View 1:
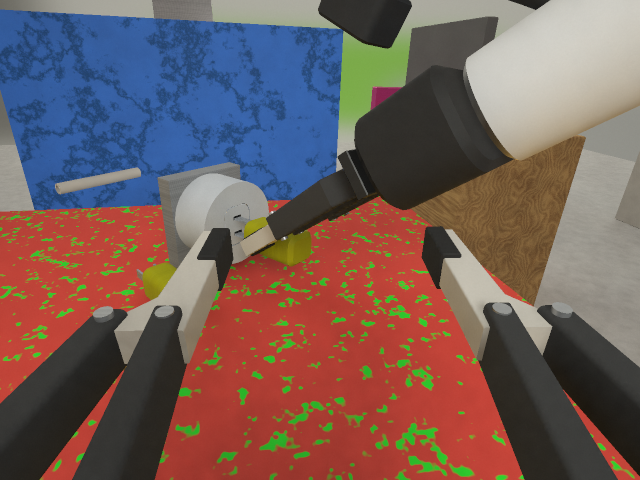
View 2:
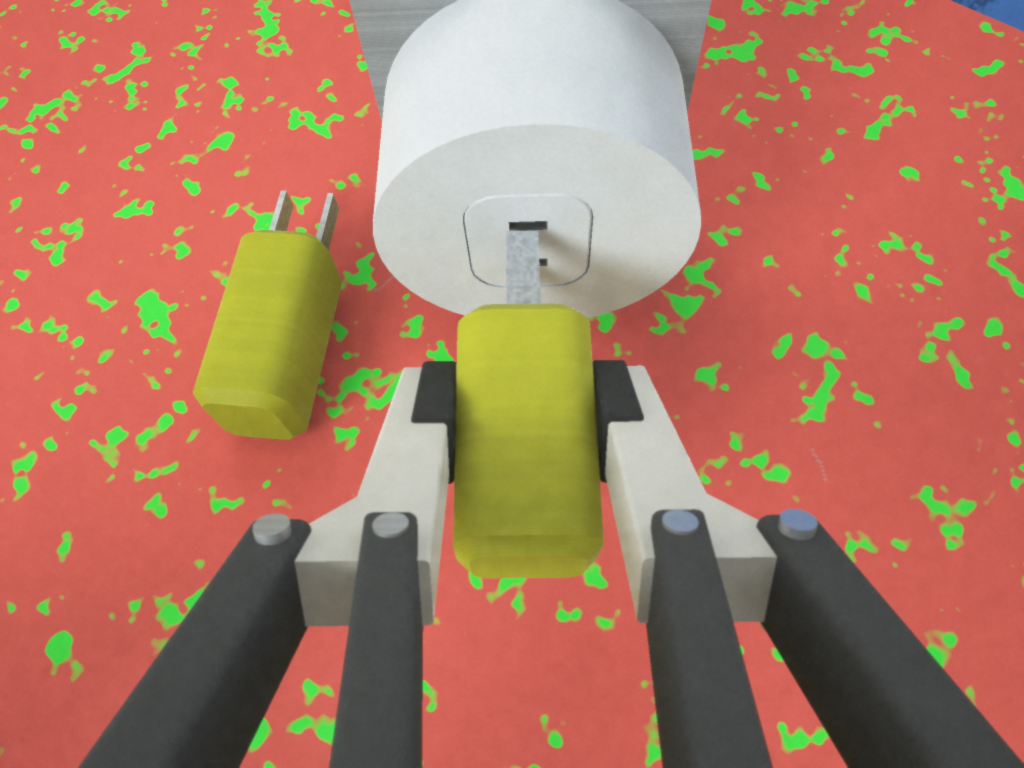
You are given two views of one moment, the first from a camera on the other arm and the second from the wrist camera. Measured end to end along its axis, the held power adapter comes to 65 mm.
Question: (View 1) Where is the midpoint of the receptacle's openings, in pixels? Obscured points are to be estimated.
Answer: x=237, y=224
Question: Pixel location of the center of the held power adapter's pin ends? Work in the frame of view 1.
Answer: x=237, y=225
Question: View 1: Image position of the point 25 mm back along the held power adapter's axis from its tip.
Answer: x=260, y=234
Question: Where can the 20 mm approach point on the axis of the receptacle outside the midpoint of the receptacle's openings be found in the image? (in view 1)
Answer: x=255, y=231
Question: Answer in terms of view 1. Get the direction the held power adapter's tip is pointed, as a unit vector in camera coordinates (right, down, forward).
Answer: [-0.80, -0.27, 0.53]
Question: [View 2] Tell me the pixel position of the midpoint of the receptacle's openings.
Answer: x=528, y=244
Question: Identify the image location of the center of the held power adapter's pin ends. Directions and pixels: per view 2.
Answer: x=521, y=250
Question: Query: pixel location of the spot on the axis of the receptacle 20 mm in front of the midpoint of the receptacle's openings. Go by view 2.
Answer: x=530, y=329
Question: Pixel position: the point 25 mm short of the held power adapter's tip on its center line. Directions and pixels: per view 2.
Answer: x=523, y=358
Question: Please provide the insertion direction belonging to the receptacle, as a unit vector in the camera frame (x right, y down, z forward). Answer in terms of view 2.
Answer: [0.00, -0.90, 0.43]
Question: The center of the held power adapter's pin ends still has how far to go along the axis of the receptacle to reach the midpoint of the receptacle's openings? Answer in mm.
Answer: 1 mm
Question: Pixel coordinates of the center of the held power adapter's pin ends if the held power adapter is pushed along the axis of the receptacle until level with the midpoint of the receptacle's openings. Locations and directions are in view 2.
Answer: x=521, y=245
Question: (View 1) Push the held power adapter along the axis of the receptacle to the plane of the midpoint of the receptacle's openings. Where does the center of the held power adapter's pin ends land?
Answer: x=236, y=225
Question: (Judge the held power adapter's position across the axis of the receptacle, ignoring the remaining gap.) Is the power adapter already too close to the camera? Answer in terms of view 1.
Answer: Yes
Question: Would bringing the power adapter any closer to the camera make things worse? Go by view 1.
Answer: Yes
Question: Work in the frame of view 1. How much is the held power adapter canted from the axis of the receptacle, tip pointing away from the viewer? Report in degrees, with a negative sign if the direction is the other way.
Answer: 0
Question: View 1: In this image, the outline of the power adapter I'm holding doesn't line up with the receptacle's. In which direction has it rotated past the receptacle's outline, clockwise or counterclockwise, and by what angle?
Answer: Clockwise, 3°.
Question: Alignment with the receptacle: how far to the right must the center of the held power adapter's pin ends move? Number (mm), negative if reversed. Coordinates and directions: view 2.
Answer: +2
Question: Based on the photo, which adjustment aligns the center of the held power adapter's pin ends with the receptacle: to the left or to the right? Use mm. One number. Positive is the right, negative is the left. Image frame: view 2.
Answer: +2
